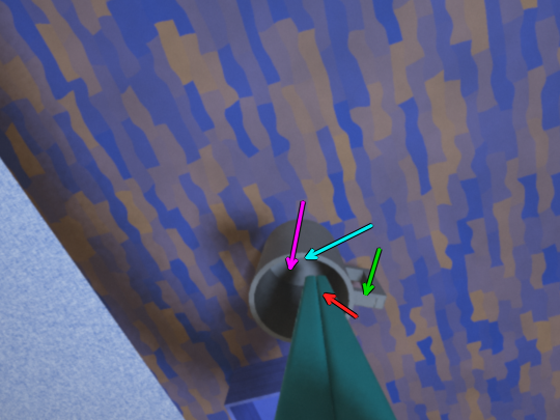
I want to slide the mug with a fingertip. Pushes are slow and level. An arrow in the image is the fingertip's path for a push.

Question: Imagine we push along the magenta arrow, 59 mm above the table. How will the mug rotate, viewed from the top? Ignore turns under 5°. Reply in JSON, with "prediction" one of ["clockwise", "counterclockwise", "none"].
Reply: {"prediction": "counterclockwise"}
